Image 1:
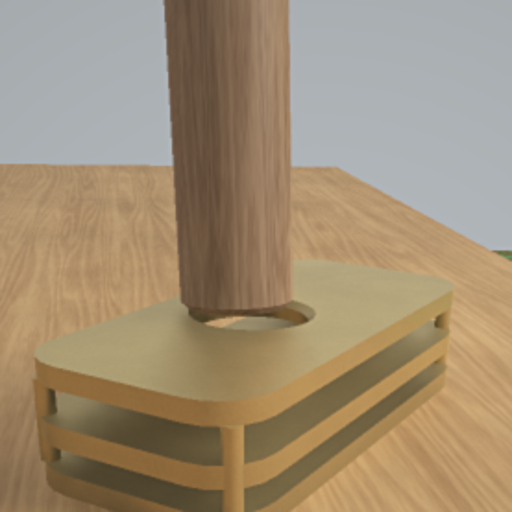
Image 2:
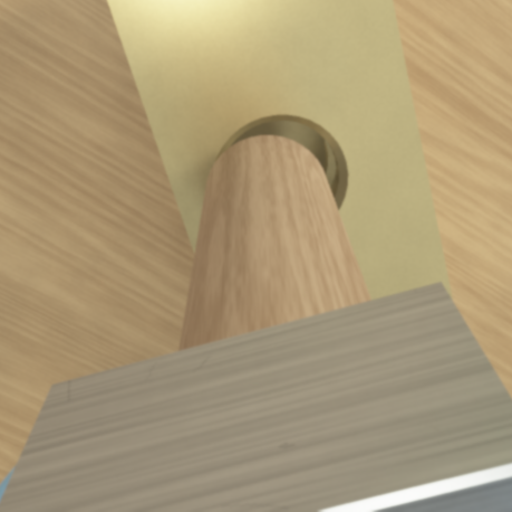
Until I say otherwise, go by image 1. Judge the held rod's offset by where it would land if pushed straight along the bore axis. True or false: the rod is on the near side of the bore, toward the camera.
False
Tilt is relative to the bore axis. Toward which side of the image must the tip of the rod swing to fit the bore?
Left
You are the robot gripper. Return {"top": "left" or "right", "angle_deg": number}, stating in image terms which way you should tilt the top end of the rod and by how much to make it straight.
{"top": "right", "angle_deg": 1.8}
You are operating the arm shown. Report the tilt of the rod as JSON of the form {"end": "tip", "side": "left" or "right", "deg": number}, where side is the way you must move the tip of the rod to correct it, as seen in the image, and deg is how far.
{"end": "tip", "side": "left", "deg": 1.8}
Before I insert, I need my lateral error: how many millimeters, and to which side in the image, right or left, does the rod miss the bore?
4 mm, left
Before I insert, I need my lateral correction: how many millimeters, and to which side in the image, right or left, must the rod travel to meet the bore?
4 mm, right
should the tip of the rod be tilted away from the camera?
yes
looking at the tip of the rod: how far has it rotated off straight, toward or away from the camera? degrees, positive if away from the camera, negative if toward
-4.5°
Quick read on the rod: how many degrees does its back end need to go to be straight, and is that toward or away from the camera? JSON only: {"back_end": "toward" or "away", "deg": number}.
{"back_end": "toward", "deg": 4.5}
